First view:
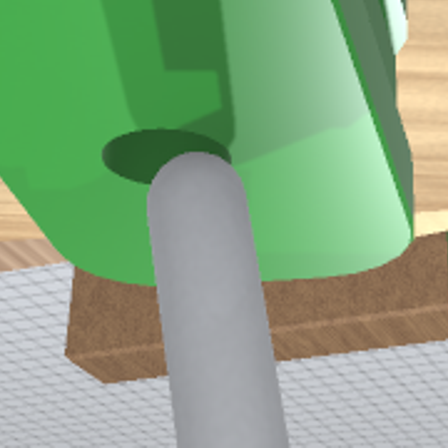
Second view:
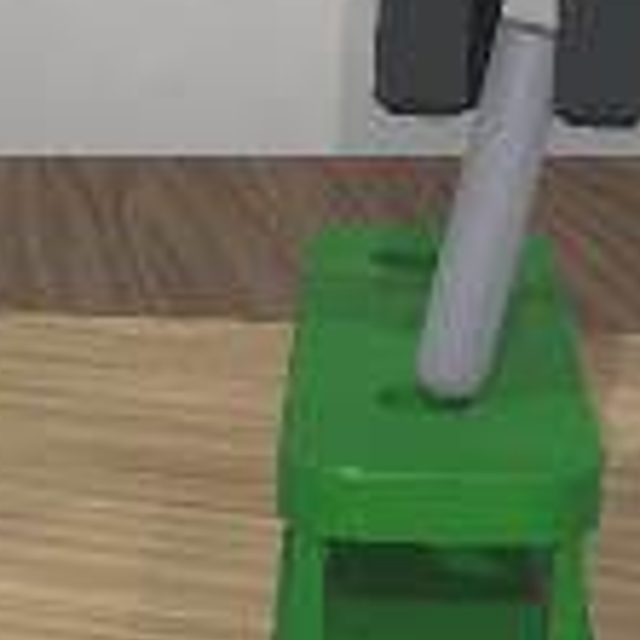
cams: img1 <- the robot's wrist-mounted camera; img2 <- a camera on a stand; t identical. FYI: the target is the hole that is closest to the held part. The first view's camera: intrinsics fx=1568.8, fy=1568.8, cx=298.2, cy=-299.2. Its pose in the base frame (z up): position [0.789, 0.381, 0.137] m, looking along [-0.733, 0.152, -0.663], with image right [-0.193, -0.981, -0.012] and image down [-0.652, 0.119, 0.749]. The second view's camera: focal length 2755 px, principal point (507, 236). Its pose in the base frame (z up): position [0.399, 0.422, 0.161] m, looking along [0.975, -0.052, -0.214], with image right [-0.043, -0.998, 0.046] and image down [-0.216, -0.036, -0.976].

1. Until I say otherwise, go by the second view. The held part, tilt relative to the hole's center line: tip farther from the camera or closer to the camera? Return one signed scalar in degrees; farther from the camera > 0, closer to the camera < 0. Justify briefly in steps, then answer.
If it were straight, the held part would be seen about 74° from end-on
It's seen about 73° from end-on
Its tail end leans 74 - 73 = 1° closer to the camera, so its tip points farther from the camera
Answer: +1
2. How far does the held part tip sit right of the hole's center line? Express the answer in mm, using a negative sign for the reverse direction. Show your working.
Tip at (443, 396), hole at (424, 399)
Gap along the axis ≈ 0.3 mm
Pushed straight in, it lands at (443, 398)
Its miss has a component of 19.1 px right
Scale that way ≈ 9.59 px/mm
Offset = 19.1 / 9.59 = 2.0 mm
Answer: +2.0
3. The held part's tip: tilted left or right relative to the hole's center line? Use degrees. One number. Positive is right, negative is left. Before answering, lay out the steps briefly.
Tip at (443, 396)
30 mm back along its center line: (513, 122)
If it were straight, that would be at (455, 113)
The difference has a component of 57.5 px right
At about 9.81 px/mm, that's 57.5 / 9.81 = 5.9 mm
Its tail end leans asin(5.9 / 30) = 11° that way, so its tip points left
Answer: -11
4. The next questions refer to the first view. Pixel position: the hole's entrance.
(166, 158)
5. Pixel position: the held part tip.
(189, 158)
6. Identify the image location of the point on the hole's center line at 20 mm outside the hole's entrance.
(147, 423)
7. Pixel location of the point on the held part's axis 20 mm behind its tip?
(229, 420)
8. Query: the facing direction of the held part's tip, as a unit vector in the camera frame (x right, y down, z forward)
[-0.18, -0.73, 0.66]
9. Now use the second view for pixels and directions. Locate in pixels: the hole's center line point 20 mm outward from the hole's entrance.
(432, 211)
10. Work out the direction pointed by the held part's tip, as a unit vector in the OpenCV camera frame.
[-0.24, 0.94, 0.23]
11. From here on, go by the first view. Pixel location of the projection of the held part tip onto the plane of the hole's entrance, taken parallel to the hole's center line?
(190, 154)
